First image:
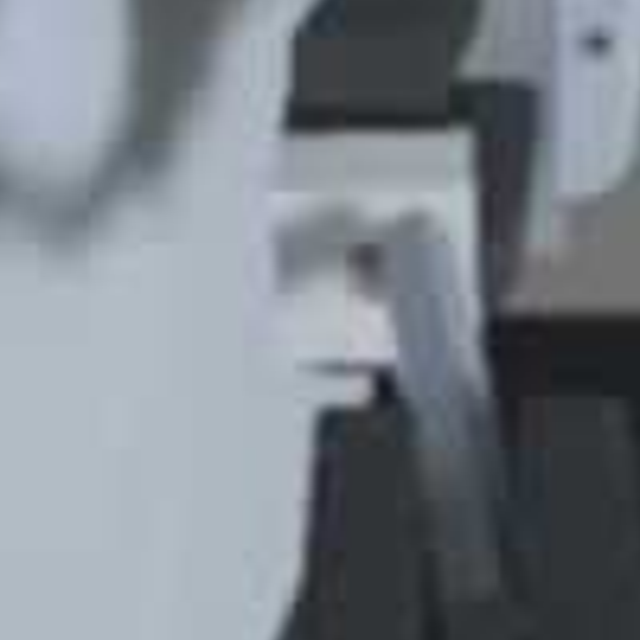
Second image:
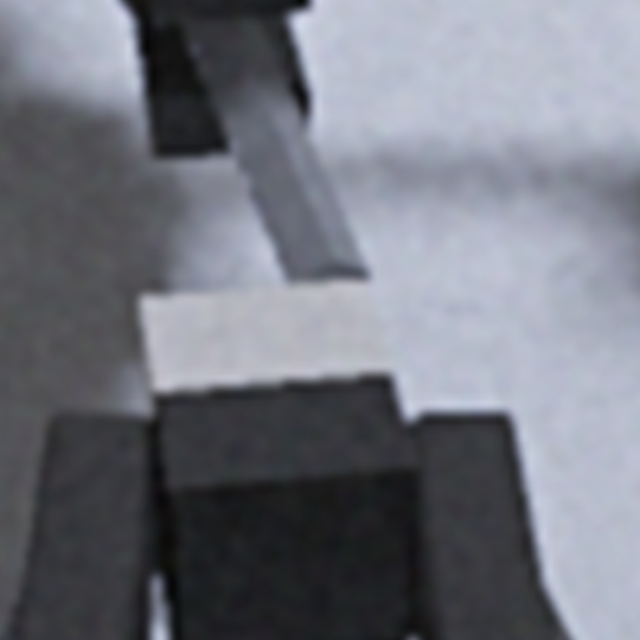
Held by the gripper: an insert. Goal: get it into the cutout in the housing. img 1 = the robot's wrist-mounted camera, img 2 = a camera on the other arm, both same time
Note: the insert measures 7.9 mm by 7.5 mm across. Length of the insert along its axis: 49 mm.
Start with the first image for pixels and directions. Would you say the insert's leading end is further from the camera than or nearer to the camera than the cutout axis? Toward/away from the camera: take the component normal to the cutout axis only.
Nearer
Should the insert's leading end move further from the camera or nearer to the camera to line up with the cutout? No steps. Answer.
Further
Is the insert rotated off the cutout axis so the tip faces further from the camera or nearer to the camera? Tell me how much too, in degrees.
Nearer, 8°
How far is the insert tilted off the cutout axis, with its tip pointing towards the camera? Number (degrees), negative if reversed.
8
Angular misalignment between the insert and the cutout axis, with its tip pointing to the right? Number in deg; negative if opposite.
-8
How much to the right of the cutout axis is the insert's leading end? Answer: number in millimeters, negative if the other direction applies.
3.5
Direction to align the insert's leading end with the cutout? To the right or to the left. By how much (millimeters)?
Left, 3.5 mm
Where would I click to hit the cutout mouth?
(374, 276)
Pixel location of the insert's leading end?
(411, 239)
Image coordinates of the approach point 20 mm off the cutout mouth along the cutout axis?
(369, 387)
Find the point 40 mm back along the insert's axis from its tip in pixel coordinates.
(471, 539)
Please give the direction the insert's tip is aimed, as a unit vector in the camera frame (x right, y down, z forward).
[-0.14, -0.44, 0.89]
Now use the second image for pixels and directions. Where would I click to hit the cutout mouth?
(254, 381)
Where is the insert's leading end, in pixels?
(329, 291)
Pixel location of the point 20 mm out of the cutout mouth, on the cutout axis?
(226, 245)
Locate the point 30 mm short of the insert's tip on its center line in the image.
(242, 84)
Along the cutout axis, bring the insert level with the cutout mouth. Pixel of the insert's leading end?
(342, 337)
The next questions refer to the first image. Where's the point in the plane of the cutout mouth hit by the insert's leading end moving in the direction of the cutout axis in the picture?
(411, 206)
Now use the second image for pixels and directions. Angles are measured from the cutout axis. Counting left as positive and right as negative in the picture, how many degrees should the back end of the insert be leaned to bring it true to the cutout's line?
-7°
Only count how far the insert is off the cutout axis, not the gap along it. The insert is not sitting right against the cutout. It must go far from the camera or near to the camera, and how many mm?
Far from the camera, by 2.4 mm.
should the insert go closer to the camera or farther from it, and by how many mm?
farther from the camera, 2.4 mm
